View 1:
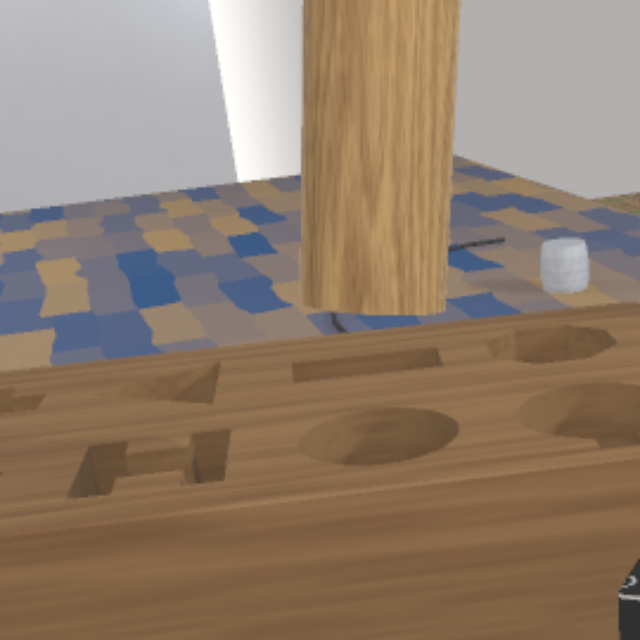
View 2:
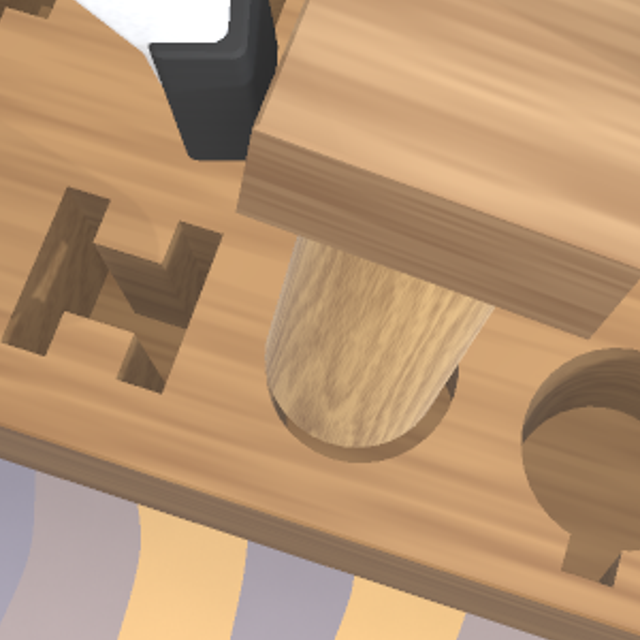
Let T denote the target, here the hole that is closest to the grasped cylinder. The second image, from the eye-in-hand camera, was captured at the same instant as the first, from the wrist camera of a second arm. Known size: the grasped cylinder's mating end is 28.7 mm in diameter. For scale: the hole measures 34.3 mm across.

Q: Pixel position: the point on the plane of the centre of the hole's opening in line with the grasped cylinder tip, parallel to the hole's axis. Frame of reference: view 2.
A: (361, 399)

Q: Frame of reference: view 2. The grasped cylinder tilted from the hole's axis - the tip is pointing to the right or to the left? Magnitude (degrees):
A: Left, 10.2°

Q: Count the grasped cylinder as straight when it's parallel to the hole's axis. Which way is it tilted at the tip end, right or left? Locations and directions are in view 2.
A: left

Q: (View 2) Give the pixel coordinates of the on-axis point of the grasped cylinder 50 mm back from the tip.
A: (406, 245)

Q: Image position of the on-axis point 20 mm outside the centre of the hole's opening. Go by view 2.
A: (358, 336)

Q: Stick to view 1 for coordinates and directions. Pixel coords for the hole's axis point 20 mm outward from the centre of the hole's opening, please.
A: (368, 343)

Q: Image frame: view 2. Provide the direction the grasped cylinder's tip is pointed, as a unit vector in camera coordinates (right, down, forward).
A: [-0.18, 0.46, 0.87]

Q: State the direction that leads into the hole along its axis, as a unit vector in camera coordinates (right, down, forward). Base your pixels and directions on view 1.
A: [0.07, 0.89, 0.45]

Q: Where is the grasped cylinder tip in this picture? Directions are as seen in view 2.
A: (354, 358)

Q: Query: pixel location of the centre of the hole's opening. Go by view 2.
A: (362, 365)

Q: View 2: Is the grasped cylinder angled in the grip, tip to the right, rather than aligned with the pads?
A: No

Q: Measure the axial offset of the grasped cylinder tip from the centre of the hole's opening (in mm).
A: 29.3 mm

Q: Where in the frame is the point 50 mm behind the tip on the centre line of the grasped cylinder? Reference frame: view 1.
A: (381, 29)

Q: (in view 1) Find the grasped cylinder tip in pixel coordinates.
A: (373, 305)

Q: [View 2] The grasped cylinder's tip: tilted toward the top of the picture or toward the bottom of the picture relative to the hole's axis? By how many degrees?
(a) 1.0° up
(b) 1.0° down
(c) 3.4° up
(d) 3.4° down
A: d

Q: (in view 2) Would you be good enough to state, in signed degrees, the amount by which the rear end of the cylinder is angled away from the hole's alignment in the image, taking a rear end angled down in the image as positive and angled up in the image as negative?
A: -3.4°

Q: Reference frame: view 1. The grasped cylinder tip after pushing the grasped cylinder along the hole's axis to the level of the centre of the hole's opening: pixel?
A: (389, 443)

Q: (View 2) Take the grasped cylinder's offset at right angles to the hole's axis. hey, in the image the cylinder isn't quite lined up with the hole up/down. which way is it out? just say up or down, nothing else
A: down

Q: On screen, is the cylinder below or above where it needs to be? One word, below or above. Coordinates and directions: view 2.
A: below

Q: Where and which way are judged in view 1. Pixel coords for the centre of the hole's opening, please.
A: (379, 435)
